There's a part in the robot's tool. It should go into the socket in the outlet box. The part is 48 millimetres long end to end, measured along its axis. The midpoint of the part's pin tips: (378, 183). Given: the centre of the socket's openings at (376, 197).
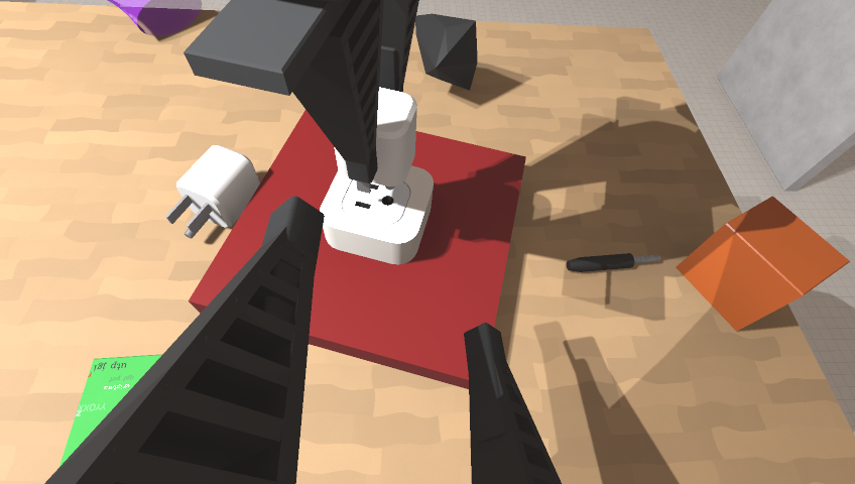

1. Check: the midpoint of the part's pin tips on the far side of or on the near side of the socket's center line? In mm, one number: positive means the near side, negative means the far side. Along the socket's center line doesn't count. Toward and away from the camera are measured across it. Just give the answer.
0

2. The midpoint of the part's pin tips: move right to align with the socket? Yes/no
no

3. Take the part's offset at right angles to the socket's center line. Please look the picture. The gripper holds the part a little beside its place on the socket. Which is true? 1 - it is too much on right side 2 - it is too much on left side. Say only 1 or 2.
1

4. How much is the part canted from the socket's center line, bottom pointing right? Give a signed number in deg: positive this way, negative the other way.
0
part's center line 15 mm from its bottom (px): (377, 163)
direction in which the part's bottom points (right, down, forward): [-0.06, 0.54, 0.84]
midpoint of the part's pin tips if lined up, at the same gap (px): (375, 184)
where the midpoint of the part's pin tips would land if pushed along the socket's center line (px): (379, 197)
